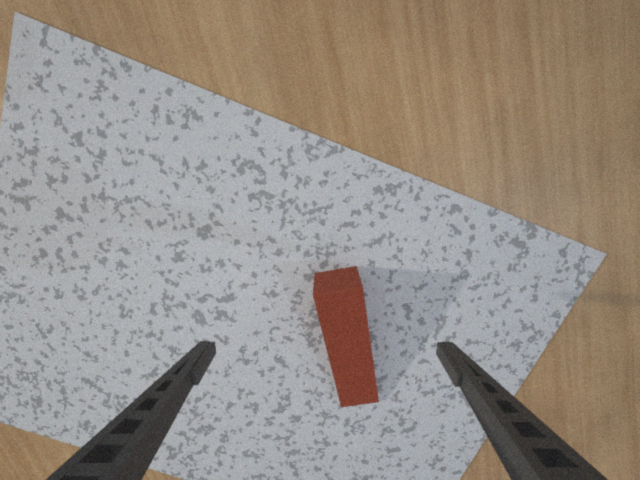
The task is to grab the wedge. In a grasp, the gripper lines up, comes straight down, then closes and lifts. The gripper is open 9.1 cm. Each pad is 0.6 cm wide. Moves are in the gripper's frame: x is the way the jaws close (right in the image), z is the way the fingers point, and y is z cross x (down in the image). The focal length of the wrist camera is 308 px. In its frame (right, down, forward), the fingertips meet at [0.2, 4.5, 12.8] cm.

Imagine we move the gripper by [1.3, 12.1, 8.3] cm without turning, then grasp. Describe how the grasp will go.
The fingers miss it, and close on air.

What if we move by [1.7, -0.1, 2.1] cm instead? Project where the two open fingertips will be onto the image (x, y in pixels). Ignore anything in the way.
[265, 319] and [456, 320]
